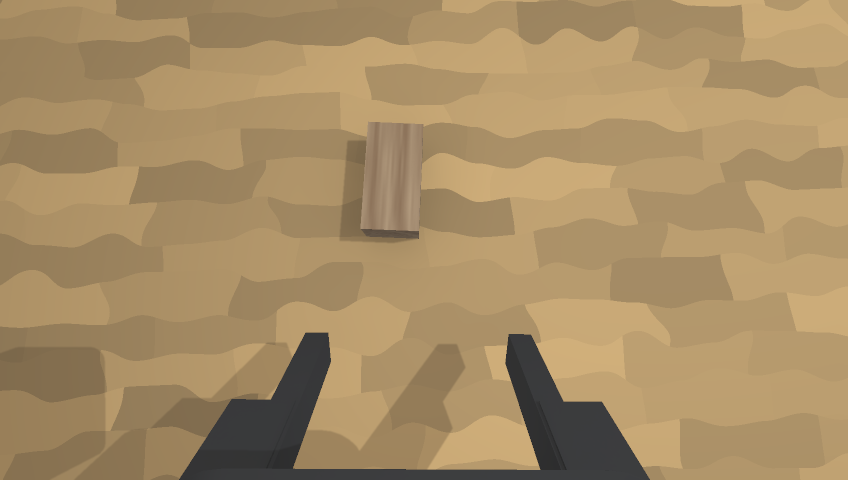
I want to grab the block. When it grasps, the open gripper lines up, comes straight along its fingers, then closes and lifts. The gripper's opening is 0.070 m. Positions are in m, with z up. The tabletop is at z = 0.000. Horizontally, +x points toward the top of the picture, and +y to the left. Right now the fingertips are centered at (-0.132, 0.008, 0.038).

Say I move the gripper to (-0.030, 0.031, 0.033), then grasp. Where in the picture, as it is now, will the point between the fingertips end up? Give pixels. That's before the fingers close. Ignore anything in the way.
(370, 116)

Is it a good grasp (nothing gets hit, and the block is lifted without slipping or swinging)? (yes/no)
no

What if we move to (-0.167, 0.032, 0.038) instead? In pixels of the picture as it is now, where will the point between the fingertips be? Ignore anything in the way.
(354, 444)
